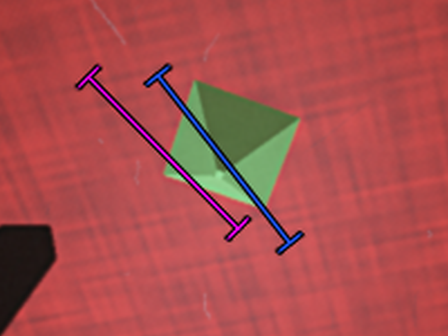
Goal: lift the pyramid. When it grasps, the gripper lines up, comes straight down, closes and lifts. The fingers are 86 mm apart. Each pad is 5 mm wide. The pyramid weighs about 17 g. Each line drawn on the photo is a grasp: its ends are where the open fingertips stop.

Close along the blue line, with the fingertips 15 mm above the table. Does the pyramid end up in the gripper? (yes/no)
no
